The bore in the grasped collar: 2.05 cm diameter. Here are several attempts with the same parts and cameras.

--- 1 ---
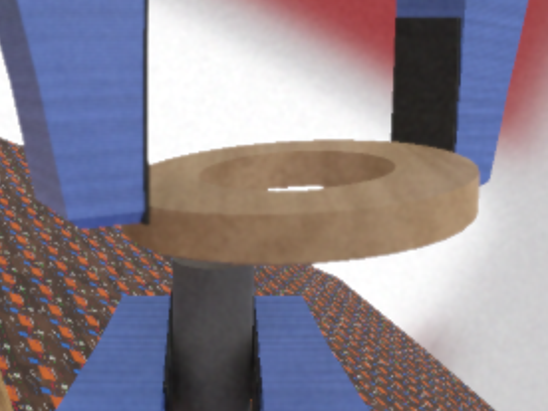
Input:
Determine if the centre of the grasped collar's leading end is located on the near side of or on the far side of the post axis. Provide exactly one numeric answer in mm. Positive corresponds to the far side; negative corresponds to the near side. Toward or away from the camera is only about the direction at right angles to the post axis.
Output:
-15

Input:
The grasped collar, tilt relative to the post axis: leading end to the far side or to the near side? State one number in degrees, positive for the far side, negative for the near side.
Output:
2

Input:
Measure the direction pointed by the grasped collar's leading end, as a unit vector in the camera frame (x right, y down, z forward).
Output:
[0.08, 0.93, 0.36]

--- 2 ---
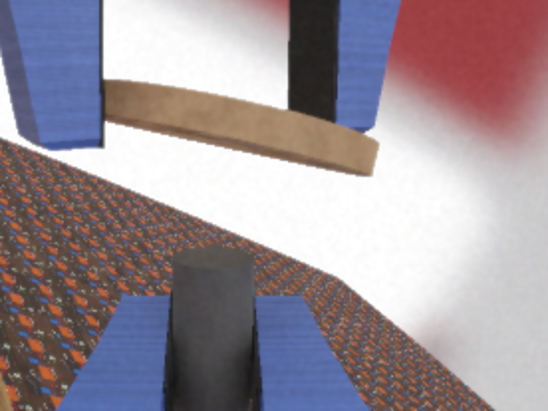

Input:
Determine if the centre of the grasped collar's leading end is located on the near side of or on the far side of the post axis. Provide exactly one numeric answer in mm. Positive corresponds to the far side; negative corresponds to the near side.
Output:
1

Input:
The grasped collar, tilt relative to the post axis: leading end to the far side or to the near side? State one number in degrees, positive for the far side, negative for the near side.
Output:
-8

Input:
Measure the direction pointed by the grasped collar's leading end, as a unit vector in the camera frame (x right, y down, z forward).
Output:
[-0.21, 0.96, 0.19]

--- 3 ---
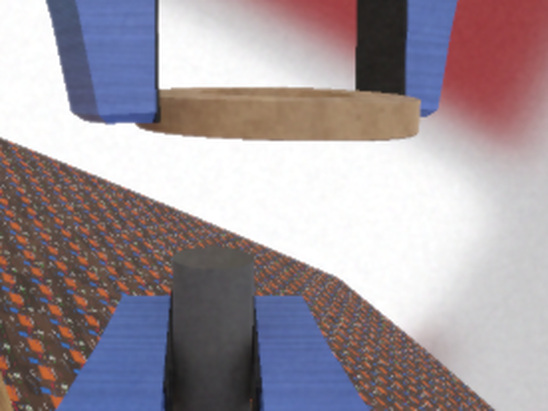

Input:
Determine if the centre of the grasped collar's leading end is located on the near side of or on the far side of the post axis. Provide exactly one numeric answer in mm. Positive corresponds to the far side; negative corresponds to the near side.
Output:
6

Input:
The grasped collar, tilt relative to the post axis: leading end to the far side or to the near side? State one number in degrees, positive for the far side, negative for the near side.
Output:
0

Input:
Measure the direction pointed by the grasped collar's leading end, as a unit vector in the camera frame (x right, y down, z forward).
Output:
[0.00, 0.94, 0.34]

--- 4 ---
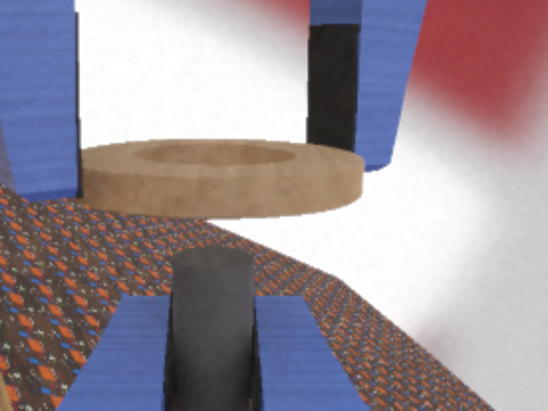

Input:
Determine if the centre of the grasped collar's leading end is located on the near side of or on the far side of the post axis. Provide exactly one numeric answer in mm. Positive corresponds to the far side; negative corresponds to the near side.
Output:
0

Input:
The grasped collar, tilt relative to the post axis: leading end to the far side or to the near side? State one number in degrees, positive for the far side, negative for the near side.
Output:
0

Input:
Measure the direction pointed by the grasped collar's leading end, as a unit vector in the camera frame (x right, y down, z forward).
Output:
[-0.01, 0.94, 0.33]

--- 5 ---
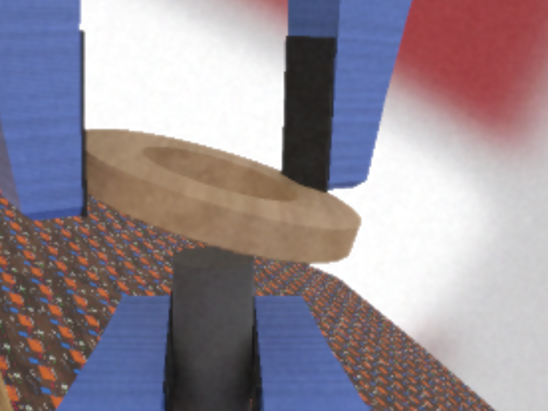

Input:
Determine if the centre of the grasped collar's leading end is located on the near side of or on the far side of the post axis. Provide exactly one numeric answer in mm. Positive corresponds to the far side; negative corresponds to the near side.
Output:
0

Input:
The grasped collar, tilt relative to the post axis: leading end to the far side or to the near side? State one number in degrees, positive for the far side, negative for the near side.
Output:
2

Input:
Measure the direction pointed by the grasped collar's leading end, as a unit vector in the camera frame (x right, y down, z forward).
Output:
[-0.28, 0.89, 0.34]

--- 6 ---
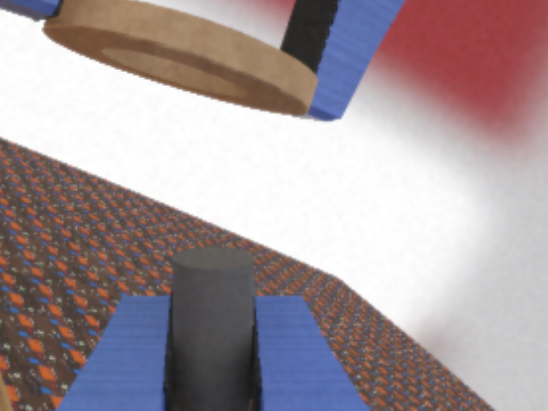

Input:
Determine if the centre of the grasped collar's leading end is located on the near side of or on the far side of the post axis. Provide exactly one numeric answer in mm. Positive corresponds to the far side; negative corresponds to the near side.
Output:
8

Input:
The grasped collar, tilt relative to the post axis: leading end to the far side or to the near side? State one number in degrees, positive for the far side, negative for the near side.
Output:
-9

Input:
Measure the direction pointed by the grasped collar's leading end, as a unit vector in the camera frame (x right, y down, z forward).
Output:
[-0.30, 0.94, 0.16]

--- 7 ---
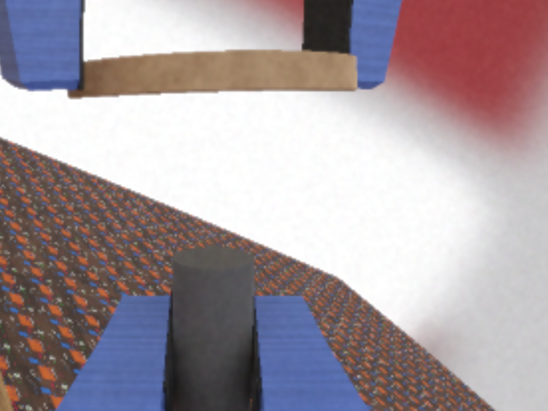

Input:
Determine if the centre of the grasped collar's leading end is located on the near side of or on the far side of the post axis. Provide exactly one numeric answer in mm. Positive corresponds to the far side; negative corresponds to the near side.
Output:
5

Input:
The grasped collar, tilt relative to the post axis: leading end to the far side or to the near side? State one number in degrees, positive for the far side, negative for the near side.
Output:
-3

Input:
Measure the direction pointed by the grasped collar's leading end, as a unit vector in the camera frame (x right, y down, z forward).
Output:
[0.03, 0.96, 0.28]

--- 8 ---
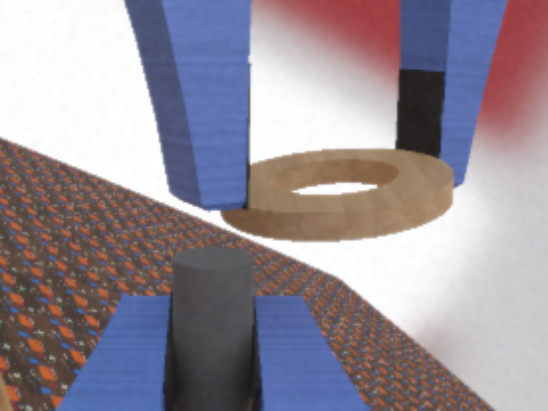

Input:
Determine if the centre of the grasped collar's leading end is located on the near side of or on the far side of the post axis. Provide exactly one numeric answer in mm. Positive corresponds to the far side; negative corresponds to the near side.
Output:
23

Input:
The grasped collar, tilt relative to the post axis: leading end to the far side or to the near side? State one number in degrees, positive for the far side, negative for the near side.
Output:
6

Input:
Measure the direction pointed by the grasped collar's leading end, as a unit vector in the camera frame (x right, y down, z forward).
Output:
[0.13, 0.90, 0.41]
